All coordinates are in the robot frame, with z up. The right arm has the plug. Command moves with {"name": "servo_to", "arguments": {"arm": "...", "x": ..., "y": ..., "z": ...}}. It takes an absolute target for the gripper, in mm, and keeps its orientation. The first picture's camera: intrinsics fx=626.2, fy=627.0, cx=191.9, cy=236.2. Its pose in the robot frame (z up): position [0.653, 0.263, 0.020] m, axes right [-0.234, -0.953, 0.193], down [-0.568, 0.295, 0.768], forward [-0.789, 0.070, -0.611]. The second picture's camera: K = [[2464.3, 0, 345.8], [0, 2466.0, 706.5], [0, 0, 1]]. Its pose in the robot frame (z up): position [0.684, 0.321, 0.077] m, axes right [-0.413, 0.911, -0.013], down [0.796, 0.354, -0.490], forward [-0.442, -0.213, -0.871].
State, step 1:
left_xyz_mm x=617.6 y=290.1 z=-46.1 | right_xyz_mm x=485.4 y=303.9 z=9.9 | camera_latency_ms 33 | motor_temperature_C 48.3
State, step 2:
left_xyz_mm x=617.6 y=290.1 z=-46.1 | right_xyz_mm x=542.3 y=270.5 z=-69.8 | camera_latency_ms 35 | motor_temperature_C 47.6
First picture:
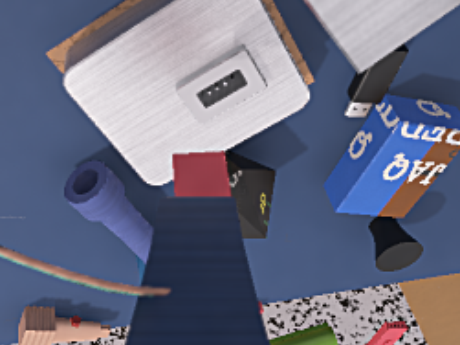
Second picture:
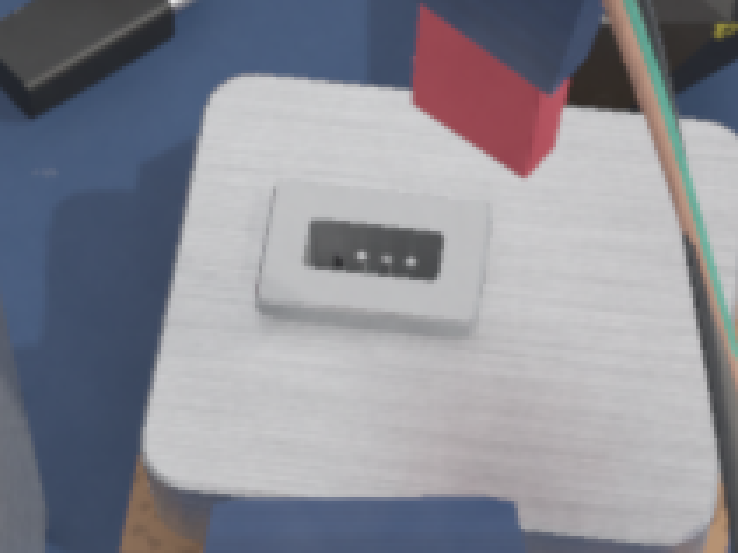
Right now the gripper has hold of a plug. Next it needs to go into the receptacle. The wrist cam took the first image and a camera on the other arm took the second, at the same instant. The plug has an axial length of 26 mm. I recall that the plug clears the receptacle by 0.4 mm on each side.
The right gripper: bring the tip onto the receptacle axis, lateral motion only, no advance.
{"name": "servo_to", "arguments": {"arm": "right", "x": 544.7, "y": 260.1, "z": -69.7}}

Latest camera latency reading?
35 ms
